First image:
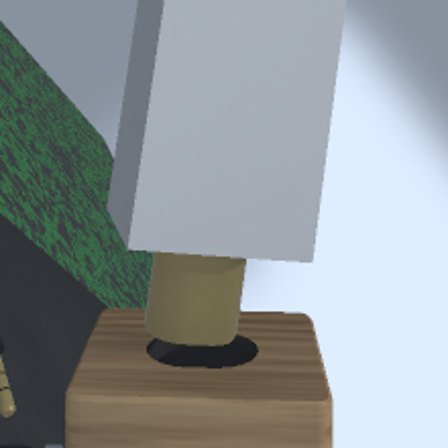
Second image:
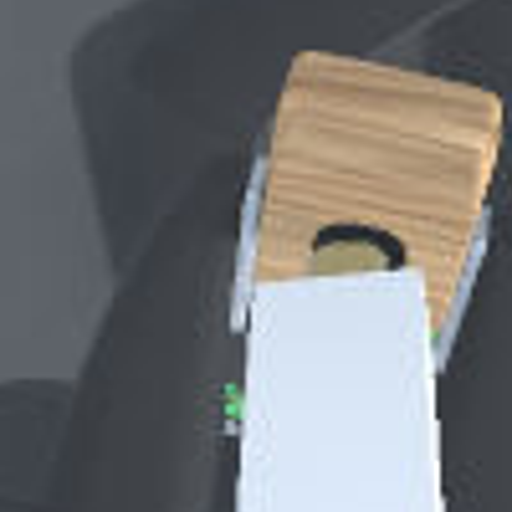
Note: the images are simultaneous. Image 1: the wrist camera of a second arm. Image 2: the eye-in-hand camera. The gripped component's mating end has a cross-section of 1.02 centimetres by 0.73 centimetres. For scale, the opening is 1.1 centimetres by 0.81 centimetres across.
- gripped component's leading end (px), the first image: (189, 331)
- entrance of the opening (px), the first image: (202, 348)
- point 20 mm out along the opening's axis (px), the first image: (204, 162)
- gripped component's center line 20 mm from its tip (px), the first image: (215, 145)
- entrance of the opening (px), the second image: (359, 252)
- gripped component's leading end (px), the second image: (346, 264)
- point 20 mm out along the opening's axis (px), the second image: (336, 370)
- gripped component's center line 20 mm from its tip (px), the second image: (345, 383)
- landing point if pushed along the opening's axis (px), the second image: (348, 253)
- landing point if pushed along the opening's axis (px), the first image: (189, 350)
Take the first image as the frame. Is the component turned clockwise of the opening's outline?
No.
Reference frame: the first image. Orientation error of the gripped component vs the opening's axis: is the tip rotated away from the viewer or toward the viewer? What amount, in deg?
1° toward
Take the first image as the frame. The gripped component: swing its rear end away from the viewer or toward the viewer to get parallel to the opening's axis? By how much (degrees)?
1° toward
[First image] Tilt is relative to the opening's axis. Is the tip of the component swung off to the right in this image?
No.
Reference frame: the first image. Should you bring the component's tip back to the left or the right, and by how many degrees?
The right, 8°
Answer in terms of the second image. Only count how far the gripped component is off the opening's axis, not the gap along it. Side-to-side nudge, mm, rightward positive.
1.4 mm
